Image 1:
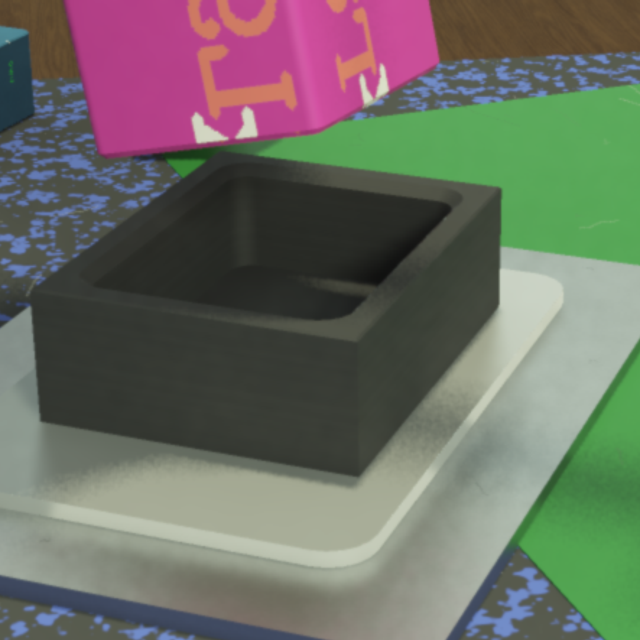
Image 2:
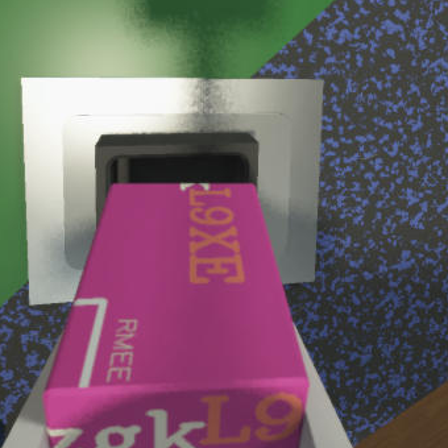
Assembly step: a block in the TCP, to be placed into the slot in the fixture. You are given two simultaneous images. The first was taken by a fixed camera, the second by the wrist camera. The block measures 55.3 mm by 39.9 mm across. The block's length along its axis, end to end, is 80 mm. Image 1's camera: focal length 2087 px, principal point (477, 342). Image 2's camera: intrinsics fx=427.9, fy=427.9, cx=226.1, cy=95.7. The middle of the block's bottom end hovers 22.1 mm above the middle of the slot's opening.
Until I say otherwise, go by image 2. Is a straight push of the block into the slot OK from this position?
Not yet. Swing the block's back end 7° right and 12° toward the camera, pivoting on its leading end. Then push it straight in.

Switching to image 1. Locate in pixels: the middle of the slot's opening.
(280, 234)

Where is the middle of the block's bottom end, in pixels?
(277, 111)

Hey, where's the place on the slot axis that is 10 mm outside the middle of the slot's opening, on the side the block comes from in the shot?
(279, 179)

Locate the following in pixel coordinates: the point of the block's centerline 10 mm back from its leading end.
(265, 52)

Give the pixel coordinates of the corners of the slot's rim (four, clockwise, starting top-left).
(82, 280), (235, 164), (458, 193), (335, 318)

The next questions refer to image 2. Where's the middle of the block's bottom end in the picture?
(183, 226)

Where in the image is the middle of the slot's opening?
(179, 206)

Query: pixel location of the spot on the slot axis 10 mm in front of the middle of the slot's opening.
(180, 214)

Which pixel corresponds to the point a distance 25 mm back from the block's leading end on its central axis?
(182, 271)

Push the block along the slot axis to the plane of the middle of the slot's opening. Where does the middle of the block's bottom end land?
(179, 206)

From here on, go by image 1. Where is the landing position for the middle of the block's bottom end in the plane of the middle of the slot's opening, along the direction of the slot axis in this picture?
(281, 234)

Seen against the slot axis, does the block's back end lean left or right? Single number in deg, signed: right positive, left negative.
-10

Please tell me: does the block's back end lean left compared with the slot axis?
Yes
